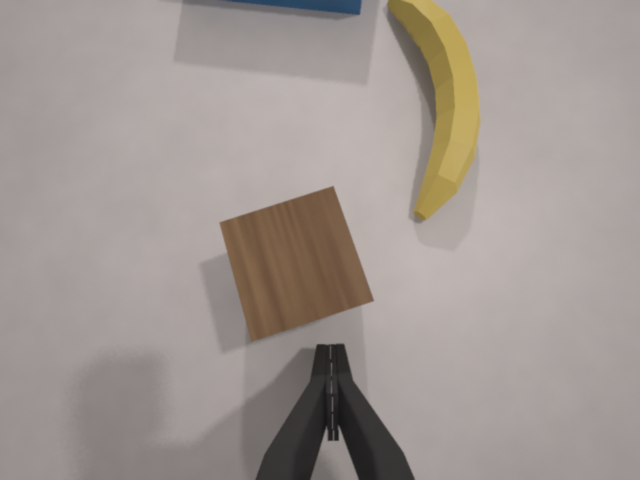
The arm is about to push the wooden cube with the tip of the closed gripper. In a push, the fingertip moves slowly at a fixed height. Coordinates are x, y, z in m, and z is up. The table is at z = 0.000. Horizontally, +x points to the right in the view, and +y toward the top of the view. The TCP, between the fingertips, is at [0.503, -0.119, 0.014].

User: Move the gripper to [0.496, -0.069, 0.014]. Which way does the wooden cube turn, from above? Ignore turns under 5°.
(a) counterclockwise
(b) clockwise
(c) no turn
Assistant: a
